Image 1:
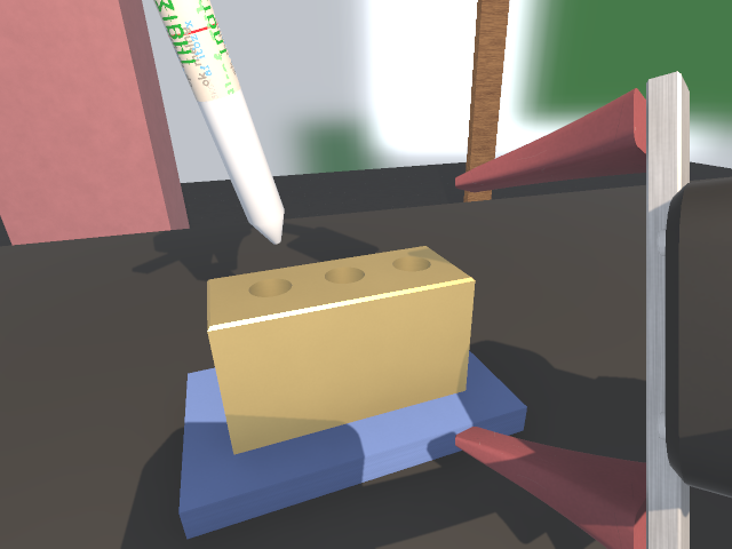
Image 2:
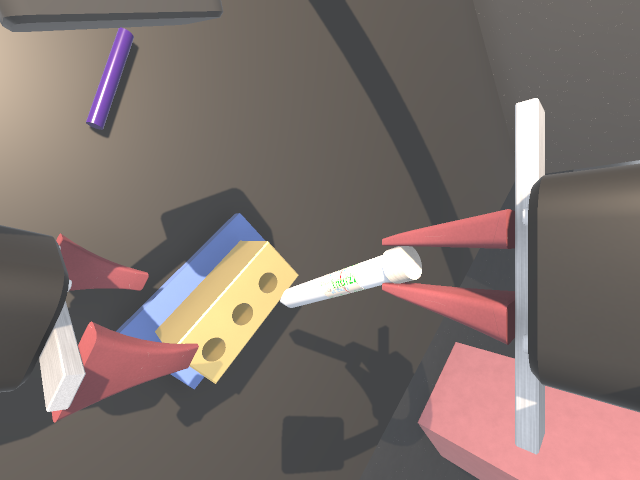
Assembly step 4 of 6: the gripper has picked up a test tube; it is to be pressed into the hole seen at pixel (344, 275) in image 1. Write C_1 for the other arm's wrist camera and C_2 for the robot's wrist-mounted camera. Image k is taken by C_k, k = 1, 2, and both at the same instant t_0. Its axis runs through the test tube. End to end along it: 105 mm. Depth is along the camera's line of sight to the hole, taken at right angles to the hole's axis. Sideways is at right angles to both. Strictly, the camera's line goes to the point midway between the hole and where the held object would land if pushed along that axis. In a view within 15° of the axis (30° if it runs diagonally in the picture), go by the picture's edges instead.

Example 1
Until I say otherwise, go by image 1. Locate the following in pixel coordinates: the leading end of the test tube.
[276, 241]
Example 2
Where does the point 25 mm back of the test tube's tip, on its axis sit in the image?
[252, 179]
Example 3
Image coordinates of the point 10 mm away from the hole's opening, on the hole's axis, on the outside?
[343, 249]
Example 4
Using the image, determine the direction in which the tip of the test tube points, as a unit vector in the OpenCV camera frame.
[0.18, 0.75, 0.63]
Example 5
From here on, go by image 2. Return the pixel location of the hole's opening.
[242, 314]
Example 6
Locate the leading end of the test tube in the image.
[282, 300]
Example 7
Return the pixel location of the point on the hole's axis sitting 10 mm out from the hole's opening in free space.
[249, 317]
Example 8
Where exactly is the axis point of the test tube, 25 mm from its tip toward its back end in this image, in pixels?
[302, 294]
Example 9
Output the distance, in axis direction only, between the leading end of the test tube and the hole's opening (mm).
12.8
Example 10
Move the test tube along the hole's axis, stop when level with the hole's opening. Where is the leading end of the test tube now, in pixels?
[272, 297]
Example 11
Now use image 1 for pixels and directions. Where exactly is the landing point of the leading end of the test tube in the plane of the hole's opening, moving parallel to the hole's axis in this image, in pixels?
[280, 273]
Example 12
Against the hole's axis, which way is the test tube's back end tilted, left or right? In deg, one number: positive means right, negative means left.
-11
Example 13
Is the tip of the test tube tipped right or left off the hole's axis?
right
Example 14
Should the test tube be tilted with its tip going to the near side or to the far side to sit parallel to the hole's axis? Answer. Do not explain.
near side
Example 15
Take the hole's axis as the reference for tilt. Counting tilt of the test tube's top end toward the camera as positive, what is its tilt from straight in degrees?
15°
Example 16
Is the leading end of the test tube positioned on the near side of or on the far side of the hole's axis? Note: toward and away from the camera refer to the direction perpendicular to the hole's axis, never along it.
far side
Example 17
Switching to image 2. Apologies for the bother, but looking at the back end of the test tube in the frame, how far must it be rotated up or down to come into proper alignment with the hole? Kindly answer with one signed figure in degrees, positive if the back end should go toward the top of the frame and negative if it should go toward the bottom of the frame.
-17°
